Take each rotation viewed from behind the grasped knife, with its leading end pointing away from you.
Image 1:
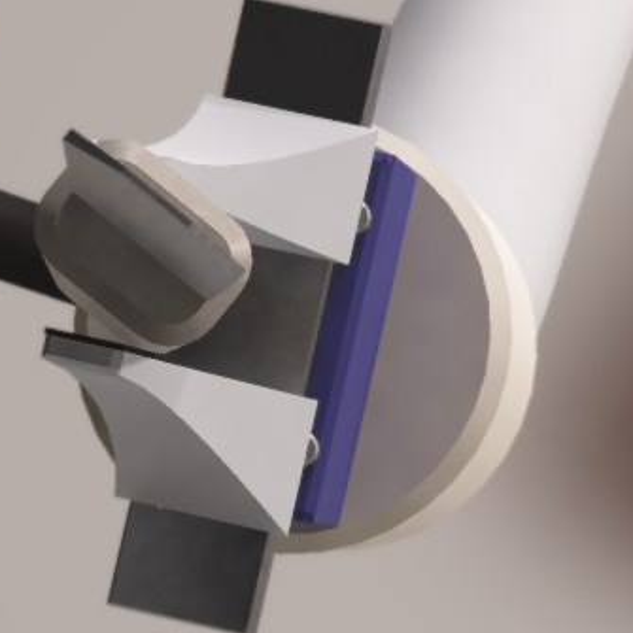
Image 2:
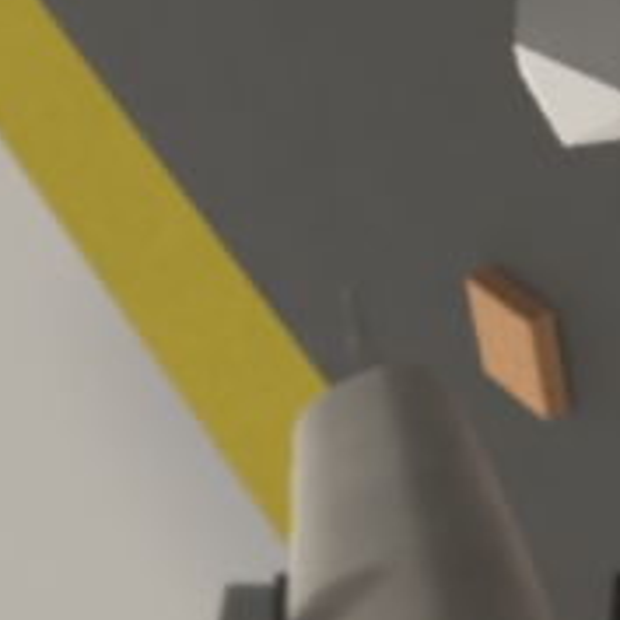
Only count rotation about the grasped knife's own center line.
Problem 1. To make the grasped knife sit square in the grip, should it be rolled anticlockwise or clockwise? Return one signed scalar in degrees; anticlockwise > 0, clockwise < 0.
-26.3

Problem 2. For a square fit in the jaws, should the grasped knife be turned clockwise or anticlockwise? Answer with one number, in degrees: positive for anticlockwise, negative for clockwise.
-26.3

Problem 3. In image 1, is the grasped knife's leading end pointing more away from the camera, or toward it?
toward
